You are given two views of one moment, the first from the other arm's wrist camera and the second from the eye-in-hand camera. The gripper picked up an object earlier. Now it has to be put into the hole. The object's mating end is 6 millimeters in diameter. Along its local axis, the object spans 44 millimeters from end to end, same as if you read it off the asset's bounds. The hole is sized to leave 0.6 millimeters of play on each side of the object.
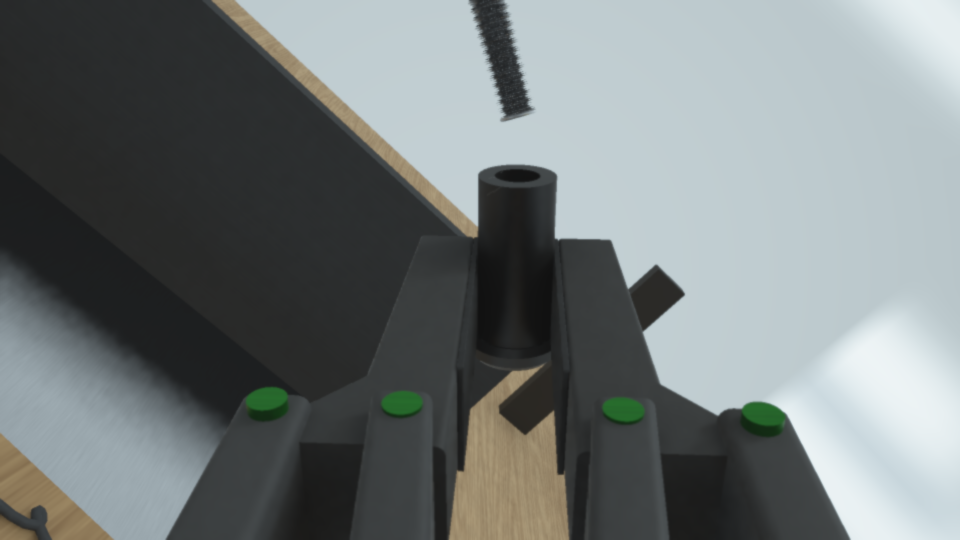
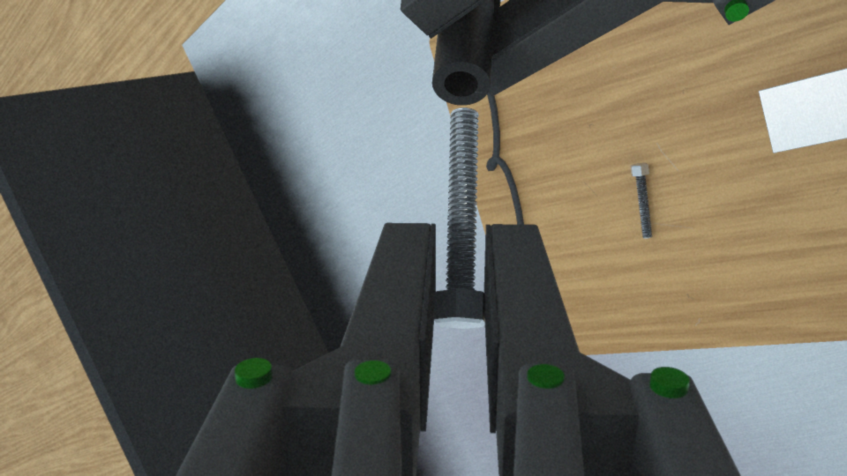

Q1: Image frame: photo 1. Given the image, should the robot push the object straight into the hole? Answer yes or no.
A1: No. Tilt the object's rear end 17° right and 12° closer to the camera, pivoting on its tip. Shift the object 1.6 mm farther from the camera. Then push it straight in.
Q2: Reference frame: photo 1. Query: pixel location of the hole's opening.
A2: [517, 175]
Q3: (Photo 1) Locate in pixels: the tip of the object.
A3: [518, 117]
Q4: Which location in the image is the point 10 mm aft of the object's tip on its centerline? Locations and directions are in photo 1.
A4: [501, 51]
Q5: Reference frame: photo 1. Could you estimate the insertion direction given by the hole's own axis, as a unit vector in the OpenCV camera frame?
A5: [-0.01, 0.92, 0.39]
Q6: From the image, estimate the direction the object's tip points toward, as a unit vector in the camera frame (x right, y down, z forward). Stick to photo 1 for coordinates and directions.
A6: [0.27, 0.95, 0.17]
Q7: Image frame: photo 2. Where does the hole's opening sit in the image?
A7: [461, 84]
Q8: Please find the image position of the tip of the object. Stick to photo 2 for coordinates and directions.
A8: [464, 113]
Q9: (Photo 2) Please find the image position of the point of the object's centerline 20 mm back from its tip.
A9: [462, 205]
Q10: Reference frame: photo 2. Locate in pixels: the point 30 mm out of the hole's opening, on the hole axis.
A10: [452, 192]
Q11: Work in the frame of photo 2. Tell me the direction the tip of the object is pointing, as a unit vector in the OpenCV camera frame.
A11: [0.04, -0.96, 0.26]
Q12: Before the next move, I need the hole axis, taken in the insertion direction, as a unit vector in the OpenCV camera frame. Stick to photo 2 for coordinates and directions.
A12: [0.09, -0.81, 0.58]
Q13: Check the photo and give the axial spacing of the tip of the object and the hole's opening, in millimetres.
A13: 9.7
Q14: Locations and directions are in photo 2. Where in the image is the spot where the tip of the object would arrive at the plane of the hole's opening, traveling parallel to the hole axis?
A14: [467, 80]
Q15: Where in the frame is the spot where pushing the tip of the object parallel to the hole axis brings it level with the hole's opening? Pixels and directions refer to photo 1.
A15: [517, 178]
